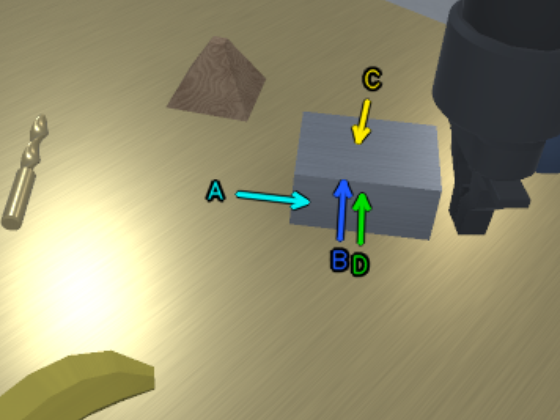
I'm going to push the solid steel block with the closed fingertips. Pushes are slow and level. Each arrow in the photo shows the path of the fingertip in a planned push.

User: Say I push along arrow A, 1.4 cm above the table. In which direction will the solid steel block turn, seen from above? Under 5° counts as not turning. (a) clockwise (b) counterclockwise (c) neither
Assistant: b
